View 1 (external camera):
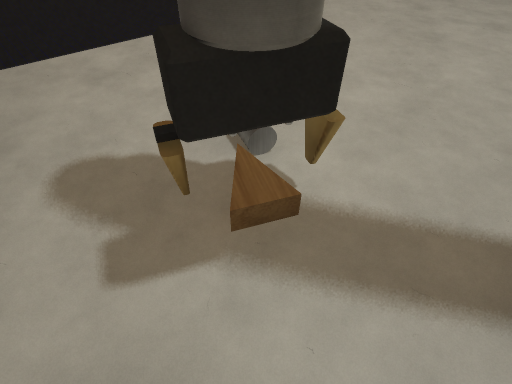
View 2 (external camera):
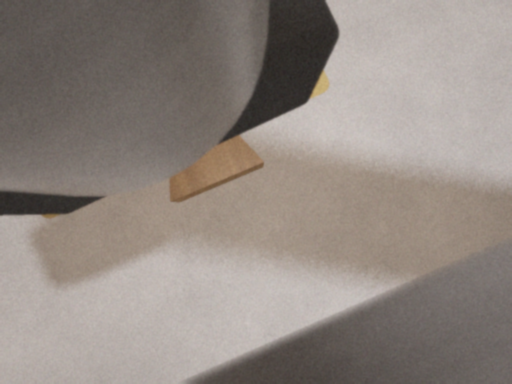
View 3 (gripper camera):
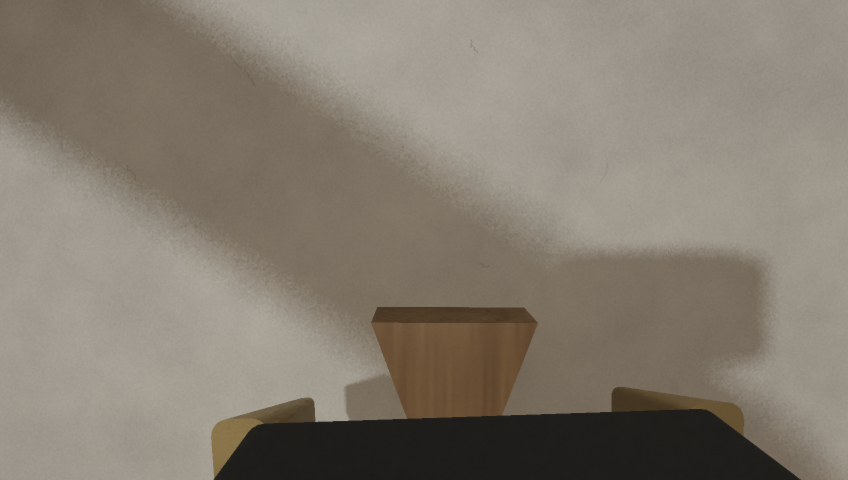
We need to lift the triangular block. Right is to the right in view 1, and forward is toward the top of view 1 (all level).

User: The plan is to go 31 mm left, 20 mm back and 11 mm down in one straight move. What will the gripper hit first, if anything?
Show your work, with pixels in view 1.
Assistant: Path of the gripper's tip: [251, 174] to [205, 205]
Height above the table: 26 mm to 14 mm
After 25 mm, a finger hits the triangular block at [284, 180].
Answer: The triangular block
